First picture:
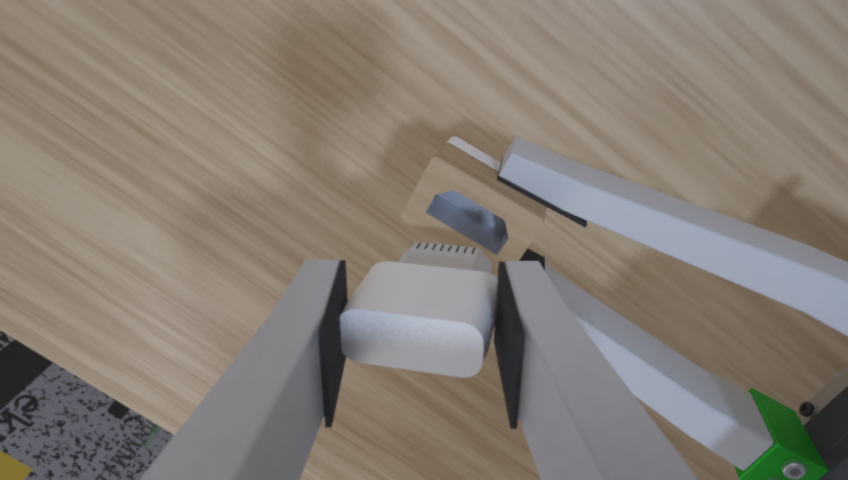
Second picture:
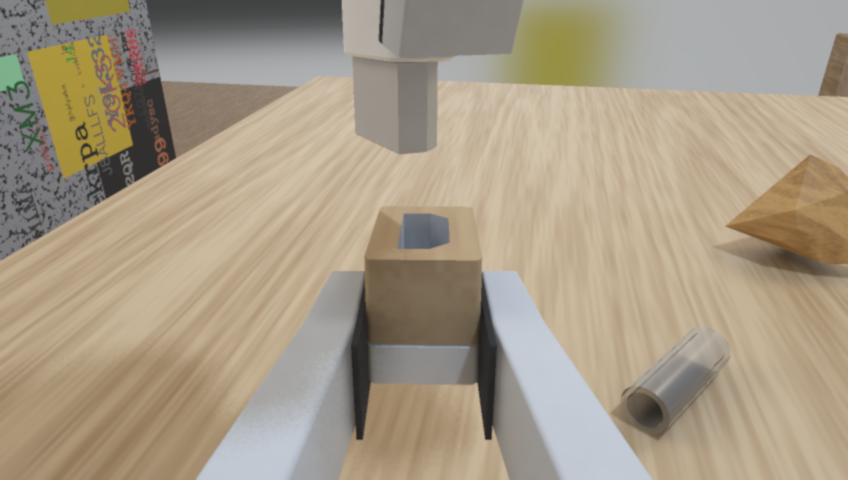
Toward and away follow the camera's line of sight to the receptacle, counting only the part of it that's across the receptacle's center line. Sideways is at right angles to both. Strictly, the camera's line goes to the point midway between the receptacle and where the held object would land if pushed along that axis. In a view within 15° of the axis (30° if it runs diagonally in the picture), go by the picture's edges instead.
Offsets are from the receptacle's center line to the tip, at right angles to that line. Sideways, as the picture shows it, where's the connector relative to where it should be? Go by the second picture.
Too far left

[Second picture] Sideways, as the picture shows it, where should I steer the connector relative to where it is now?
Further right
